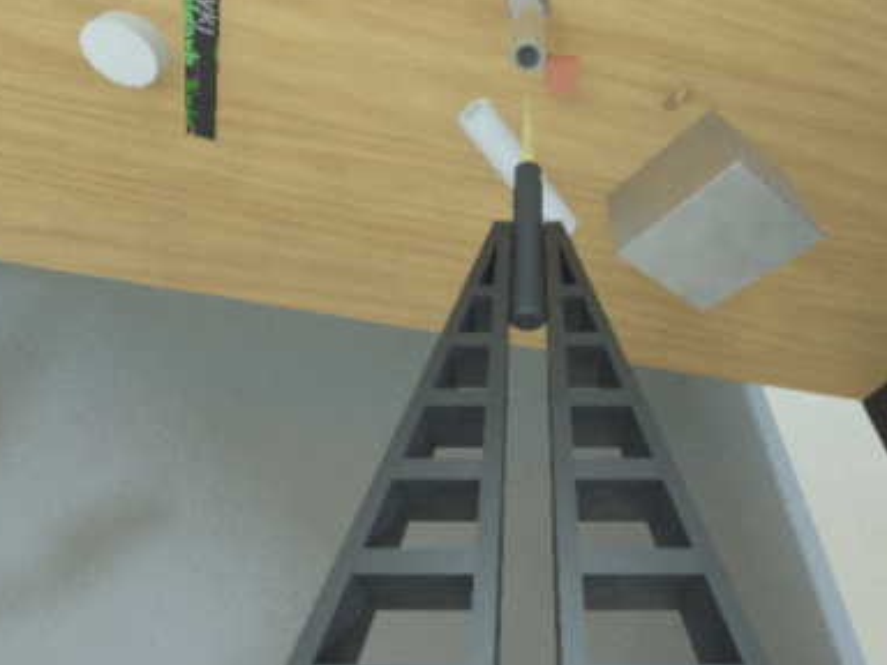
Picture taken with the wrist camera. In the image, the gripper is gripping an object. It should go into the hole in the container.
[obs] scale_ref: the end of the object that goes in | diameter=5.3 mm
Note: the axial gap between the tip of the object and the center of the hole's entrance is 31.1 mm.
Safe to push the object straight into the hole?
Yes. It's lined up and straight, so slide it straight in.
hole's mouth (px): [528, 57]
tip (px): [527, 92]
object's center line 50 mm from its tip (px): [527, 166]
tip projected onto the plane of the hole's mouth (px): [527, 59]
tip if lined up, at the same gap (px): [528, 90]
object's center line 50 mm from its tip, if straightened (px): [527, 166]
